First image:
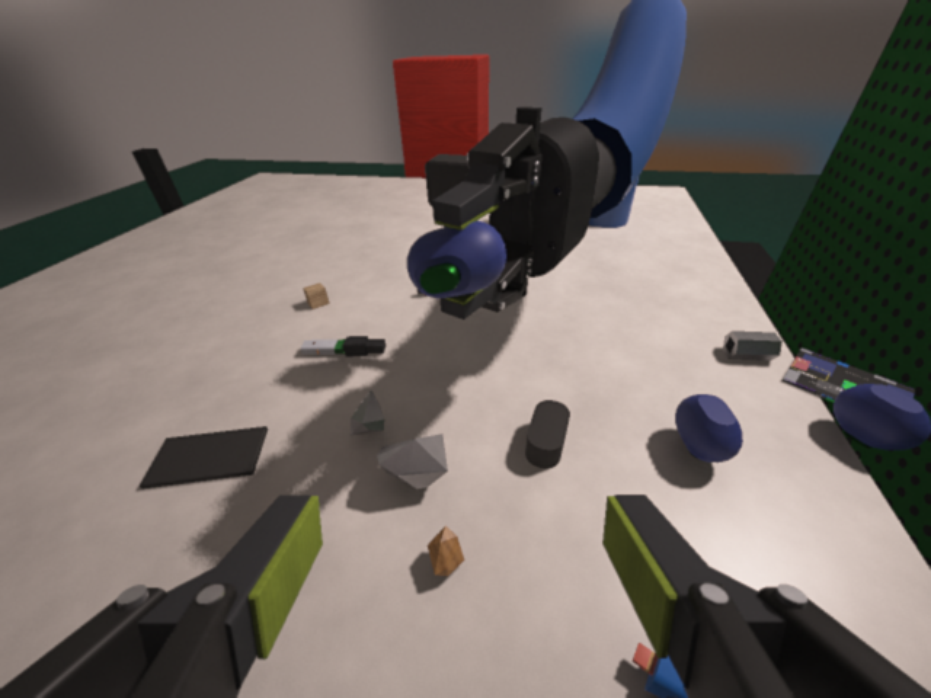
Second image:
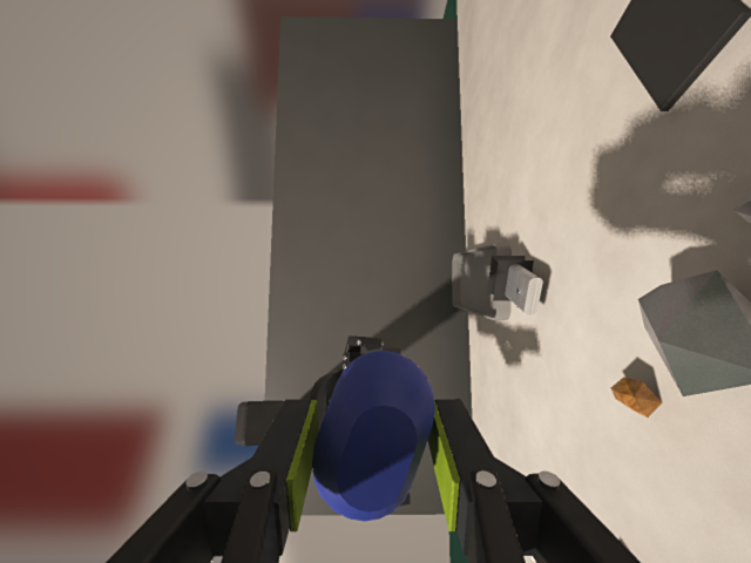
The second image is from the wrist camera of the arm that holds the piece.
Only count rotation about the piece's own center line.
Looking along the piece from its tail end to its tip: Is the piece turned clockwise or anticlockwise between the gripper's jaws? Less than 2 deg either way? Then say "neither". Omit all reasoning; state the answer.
clockwise
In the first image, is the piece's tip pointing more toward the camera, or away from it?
toward
